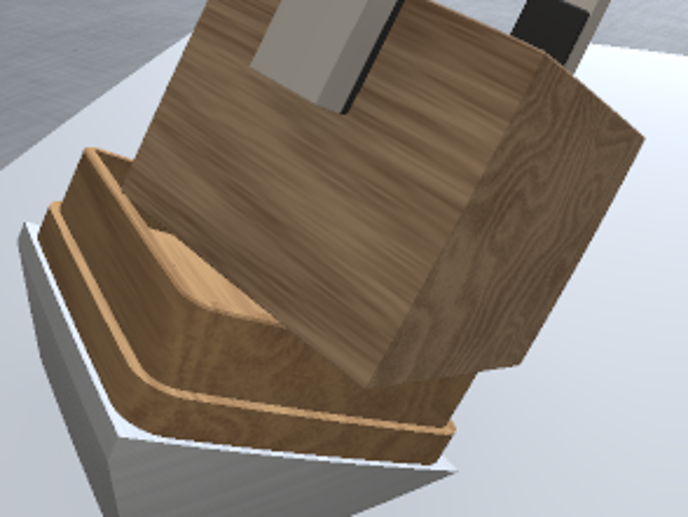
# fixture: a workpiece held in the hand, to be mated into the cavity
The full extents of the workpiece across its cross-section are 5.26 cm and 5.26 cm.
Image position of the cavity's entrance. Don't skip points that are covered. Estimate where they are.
(276,251)
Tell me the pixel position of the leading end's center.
(331,285)
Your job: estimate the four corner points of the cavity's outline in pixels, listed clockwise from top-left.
(94,149), (322,224), (475,360), (198,298)
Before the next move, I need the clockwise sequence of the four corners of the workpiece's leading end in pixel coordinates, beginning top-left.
(119,191), (312,223), (518,366), (364,390)
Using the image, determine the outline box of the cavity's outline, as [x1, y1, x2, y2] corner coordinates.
[94, 149, 475, 360]
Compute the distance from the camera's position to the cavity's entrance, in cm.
14.8 cm
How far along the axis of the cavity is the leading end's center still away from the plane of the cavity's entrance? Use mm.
2.0 mm
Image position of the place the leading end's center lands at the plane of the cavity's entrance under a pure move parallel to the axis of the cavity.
(325,296)
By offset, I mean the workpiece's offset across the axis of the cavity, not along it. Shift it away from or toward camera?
Away
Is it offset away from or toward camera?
Toward
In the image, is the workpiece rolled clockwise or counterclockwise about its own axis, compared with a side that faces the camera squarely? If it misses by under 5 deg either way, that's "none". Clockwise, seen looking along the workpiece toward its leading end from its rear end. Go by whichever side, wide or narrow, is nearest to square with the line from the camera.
clockwise
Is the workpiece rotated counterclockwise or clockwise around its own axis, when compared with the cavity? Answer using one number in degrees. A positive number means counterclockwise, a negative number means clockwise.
19
